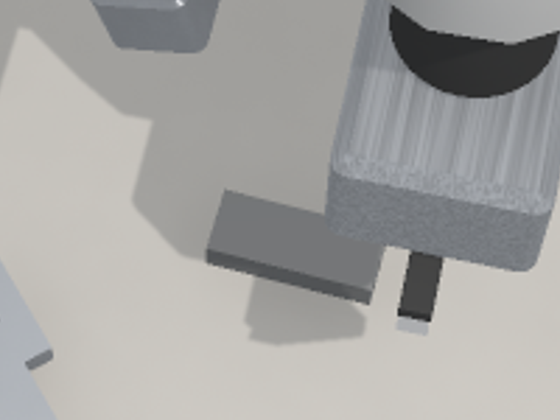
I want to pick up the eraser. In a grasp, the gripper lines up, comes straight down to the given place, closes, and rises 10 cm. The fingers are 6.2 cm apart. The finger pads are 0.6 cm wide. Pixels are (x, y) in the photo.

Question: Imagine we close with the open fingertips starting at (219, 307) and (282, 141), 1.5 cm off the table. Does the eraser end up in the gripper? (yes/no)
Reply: no
